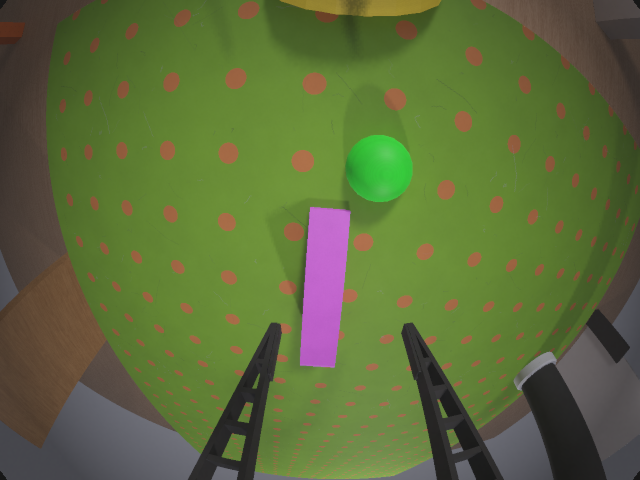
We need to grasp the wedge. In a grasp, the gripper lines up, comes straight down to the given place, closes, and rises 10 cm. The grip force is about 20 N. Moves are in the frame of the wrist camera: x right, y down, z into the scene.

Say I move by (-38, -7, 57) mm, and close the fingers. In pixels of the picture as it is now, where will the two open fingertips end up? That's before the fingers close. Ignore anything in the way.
(244, 291) and (329, 294)

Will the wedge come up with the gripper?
No.

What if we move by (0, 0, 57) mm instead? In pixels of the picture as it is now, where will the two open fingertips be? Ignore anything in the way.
(292, 301) and (378, 302)
